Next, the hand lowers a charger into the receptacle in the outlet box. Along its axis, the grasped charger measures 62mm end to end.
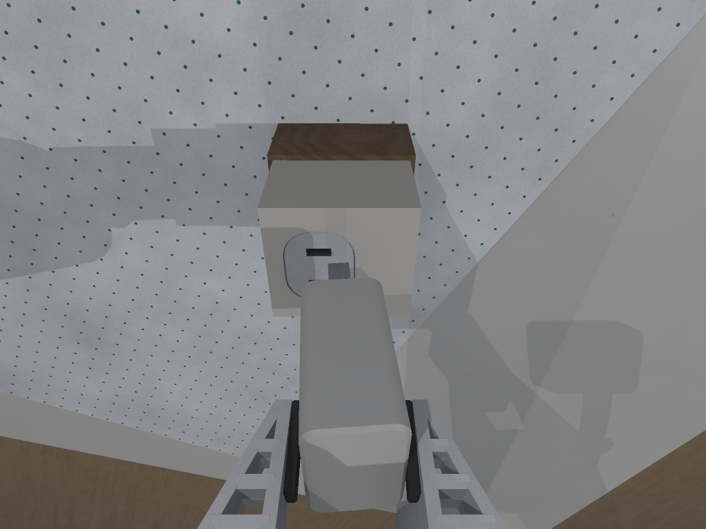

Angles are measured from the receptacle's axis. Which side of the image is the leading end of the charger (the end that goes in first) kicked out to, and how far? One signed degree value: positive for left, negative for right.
5°
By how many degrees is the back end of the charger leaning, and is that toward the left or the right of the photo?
5°, toward the right.
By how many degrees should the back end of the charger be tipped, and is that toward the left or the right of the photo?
5°, toward the left.
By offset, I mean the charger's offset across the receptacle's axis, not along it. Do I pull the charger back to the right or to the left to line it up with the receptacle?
left
